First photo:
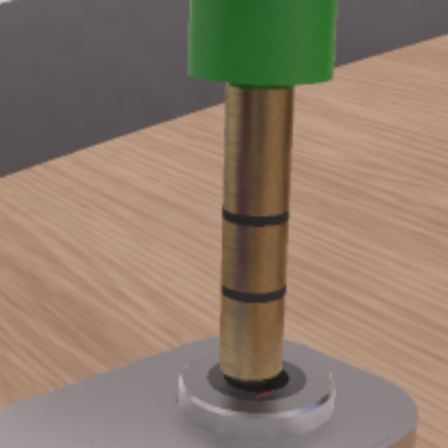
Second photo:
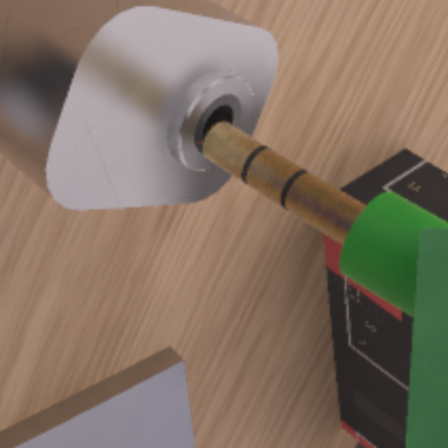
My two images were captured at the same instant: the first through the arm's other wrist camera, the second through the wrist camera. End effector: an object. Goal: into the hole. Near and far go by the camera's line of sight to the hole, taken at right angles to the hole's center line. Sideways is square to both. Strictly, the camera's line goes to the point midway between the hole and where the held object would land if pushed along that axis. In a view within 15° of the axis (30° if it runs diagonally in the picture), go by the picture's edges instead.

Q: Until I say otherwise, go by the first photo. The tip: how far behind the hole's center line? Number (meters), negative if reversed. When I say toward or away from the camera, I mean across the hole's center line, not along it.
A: -0.0027
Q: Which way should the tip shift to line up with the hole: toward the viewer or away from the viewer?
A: Away
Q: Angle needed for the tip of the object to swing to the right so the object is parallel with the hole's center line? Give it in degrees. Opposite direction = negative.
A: 0
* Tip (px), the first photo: (250, 374)
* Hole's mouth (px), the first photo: (256, 377)
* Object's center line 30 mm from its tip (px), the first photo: (260, 74)
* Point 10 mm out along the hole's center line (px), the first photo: (260, 287)
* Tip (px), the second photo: (213, 137)
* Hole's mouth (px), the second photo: (218, 124)
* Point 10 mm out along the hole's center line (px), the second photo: (265, 154)
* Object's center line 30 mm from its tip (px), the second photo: (369, 234)
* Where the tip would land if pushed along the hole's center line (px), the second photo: (205, 132)
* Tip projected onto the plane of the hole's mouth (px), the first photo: (250, 389)
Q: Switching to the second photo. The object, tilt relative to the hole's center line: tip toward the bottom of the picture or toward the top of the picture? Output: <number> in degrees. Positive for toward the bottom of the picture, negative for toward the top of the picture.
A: 0
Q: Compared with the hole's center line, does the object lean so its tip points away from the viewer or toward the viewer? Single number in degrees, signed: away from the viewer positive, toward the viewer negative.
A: 0
